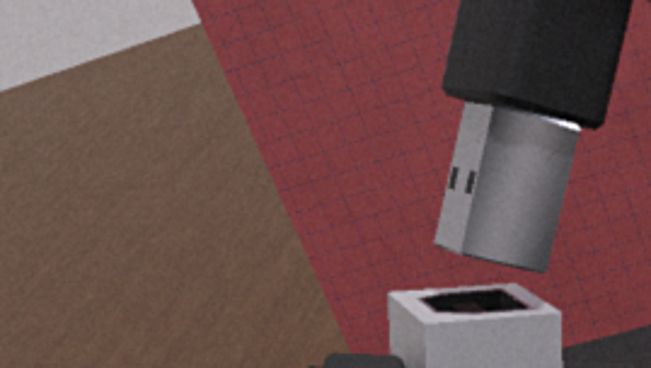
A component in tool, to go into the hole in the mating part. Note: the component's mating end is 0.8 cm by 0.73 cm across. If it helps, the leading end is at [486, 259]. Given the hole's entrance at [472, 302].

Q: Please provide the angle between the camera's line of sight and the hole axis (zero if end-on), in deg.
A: 77.6°
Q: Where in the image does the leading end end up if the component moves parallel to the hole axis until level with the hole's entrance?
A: [487, 311]
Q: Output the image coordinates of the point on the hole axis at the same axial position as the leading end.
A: [471, 251]
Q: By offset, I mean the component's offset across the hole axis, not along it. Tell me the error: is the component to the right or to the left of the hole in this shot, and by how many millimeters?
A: To the right, 1 millimeter
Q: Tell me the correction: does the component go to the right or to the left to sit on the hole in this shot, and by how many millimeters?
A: To the left, 1 millimeter
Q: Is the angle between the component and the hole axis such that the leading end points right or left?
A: left
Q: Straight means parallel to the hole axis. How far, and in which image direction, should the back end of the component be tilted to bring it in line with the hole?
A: 14.1° to the left
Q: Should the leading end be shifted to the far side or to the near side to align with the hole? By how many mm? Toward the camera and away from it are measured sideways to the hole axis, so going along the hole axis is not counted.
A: far side, 4 mm
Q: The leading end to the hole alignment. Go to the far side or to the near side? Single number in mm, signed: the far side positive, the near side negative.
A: +4
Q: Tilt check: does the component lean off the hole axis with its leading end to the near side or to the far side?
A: near side
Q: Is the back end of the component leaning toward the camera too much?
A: No
